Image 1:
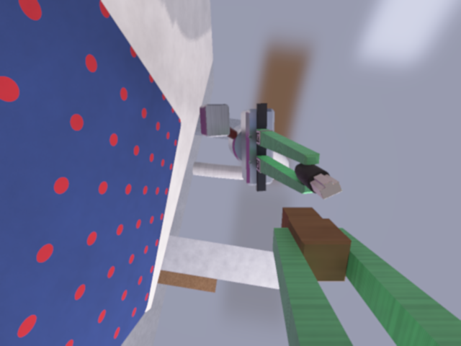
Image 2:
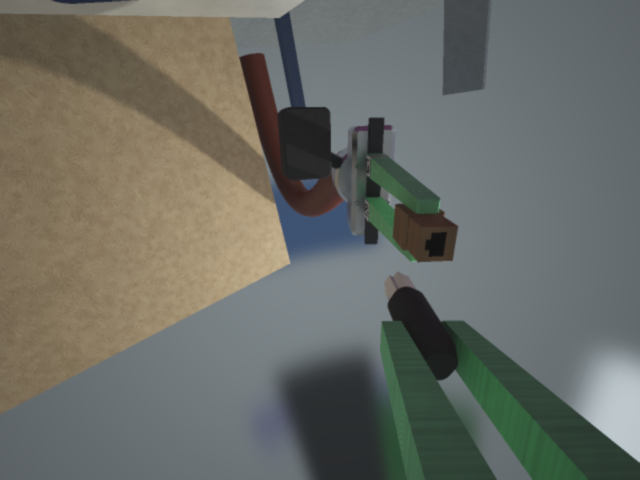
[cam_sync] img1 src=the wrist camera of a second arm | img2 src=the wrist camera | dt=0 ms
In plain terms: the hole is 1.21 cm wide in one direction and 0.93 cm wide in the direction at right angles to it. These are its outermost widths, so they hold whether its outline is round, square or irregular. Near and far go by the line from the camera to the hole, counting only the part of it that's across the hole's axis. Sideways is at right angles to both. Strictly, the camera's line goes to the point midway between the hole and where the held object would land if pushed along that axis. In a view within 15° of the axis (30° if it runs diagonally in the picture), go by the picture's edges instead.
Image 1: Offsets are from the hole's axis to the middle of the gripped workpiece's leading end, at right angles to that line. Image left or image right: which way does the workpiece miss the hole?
Image right
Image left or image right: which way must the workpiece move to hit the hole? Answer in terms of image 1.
Image left
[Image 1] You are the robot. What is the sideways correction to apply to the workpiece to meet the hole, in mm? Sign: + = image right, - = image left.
-26.2 mm
